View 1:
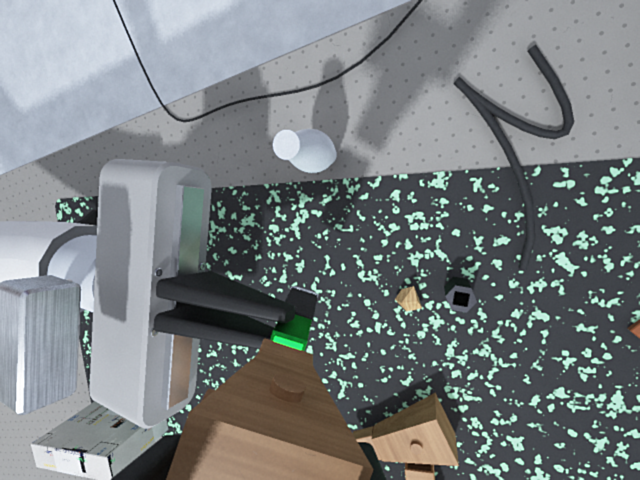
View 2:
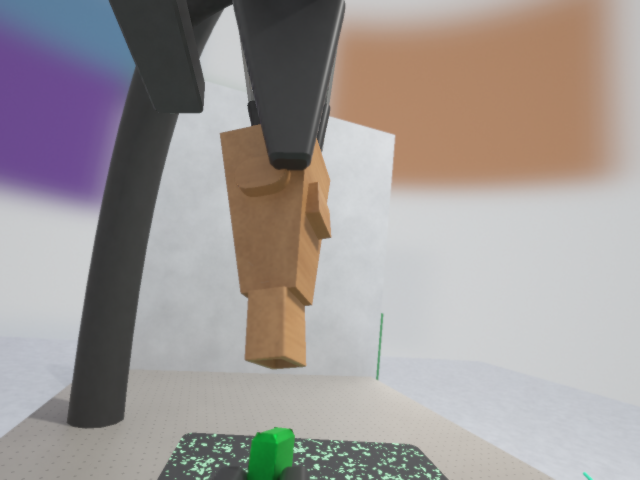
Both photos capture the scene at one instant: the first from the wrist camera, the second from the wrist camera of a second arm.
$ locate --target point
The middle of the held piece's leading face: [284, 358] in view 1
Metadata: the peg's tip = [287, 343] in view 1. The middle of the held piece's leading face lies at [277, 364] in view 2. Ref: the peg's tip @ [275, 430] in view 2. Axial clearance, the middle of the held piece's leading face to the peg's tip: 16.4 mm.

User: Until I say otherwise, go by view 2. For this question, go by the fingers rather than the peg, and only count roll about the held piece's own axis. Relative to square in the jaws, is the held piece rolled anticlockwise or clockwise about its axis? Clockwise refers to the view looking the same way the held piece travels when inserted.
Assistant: Clockwise

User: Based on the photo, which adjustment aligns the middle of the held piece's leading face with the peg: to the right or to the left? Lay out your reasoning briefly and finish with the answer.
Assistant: Leading end at [277, 364], peg at [275, 430]
Gap along the axis ≈ 16.4 mm
Pushed straight on, it lands at [269, 429]
Its miss has a component of 6.0 px to the left
Scale that way ≈ 3.78 px/mm
Offset = 6.0 / 3.78 = 1.6 mm
Final answer: Right

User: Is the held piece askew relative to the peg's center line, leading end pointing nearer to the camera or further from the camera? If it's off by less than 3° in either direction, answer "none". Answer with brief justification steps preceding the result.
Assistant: If it were straight, the held piece would be seen about 93° from end-on
It's seen about 98° from end-on
Its rear end leans 98 - 93 = 5° further from the camera, so its leading end points nearer to the camera
Final answer: Nearer

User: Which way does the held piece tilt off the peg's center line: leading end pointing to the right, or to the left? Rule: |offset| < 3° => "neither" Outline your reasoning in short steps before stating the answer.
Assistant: Leading end at [277, 364]
50 mm back along its center line: [279, 215]
If it were straight, that would be at [296, 209]
The difference has a component of 16.5 px to the left
At about 2.88 px/mm, that's 16.5 / 2.88 = 5.7 mm
Its rear end leans asin(5.7 / 50) = 7° that way, so its leading end points to the right
Final answer: Right

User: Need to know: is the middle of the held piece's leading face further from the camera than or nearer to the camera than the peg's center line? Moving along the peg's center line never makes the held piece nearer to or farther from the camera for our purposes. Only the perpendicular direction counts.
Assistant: Further

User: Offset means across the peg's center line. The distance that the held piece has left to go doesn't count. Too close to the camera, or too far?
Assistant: Too far.

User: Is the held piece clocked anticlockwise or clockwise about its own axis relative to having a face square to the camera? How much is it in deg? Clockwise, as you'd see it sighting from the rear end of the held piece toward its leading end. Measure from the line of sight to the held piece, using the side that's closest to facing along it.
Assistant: 19° clockwise
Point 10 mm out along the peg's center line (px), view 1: [284, 354]
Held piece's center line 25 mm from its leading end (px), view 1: [279, 388]
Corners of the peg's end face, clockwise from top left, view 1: [273, 333], [305, 343], [302, 353], [270, 343]
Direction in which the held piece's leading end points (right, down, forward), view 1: [-0.03, -0.06, 1.00]
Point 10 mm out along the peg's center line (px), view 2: [280, 389]
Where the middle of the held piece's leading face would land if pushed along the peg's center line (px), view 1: [290, 340]
